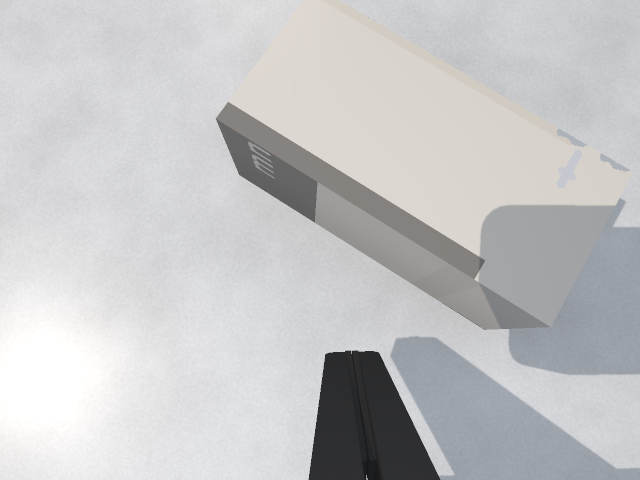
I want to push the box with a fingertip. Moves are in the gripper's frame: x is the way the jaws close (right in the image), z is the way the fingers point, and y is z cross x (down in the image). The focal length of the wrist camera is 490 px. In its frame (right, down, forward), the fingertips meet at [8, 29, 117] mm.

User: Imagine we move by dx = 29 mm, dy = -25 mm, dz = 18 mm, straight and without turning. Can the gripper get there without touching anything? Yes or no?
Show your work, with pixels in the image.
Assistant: Path of the gripper's tip: [351, 359] to [460, 231]
Height above the table: 39 mm to 39 mm
After 28 mm, a finger hits the box at [451, 266].
Answer: No

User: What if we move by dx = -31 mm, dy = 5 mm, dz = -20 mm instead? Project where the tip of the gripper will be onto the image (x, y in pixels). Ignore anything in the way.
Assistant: [207, 449]

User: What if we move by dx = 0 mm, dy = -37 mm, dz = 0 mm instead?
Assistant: [354, 216]

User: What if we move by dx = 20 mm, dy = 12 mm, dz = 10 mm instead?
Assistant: [420, 368]

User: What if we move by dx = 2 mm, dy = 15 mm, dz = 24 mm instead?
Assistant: [350, 347]

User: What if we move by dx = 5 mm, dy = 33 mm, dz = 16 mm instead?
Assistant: [359, 411]

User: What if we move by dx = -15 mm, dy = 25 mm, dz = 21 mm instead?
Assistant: [293, 382]
